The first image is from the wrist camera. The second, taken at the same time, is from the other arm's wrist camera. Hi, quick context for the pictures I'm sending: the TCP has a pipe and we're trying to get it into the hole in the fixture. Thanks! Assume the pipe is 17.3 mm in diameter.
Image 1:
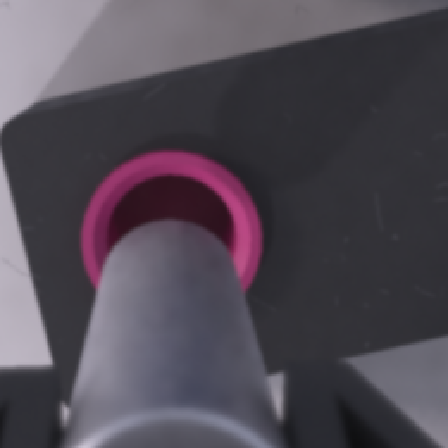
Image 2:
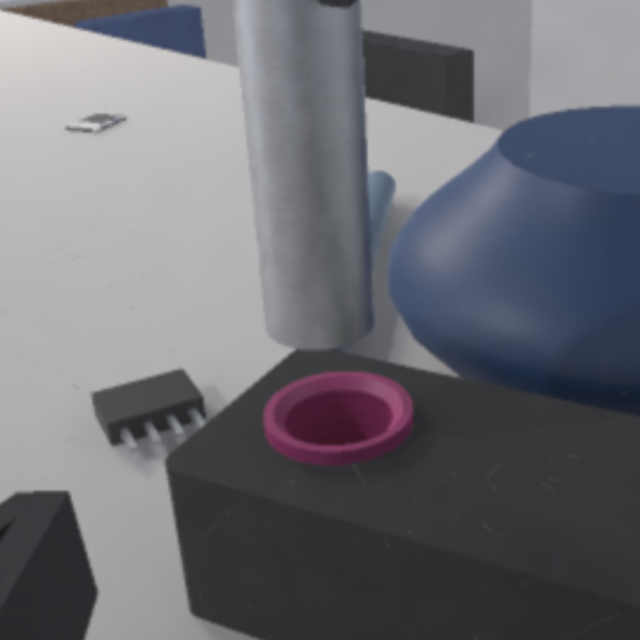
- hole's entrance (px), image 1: (171, 241)
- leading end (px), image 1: (170, 288)
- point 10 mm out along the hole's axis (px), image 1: (171, 256)
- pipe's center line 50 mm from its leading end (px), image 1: (172, 429)
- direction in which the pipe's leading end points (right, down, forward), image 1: [-0.01, -0.12, 0.99]
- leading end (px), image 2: (320, 323)
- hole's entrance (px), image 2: (338, 408)
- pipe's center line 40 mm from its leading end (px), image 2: (302, 71)
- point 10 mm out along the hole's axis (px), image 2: (335, 357)
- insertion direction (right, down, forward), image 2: [0.01, 0.89, 0.45]
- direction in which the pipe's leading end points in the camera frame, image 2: [0.00, 0.89, 0.45]
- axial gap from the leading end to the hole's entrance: 17.2 mm
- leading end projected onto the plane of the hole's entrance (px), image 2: (327, 415)
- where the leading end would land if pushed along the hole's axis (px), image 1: (170, 259)

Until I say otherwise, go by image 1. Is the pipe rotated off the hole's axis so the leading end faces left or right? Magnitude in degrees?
left, 0.3 degrees

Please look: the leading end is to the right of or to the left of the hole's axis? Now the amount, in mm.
left, 0.2 mm

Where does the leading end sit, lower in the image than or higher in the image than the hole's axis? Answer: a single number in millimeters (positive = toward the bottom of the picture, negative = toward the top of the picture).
2.6

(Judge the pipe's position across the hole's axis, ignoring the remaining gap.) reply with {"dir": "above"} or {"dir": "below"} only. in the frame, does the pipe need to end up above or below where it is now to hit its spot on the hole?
{"dir": "above"}

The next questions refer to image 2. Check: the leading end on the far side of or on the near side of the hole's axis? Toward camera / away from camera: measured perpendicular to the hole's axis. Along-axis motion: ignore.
near side

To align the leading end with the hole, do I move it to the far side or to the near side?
far side
